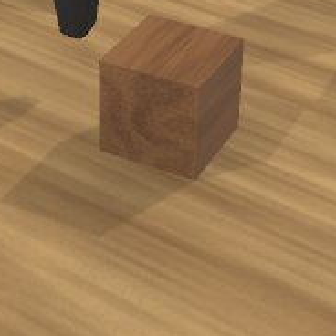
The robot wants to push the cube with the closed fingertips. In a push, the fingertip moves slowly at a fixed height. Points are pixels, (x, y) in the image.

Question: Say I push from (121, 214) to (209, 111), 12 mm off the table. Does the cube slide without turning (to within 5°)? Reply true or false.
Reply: false
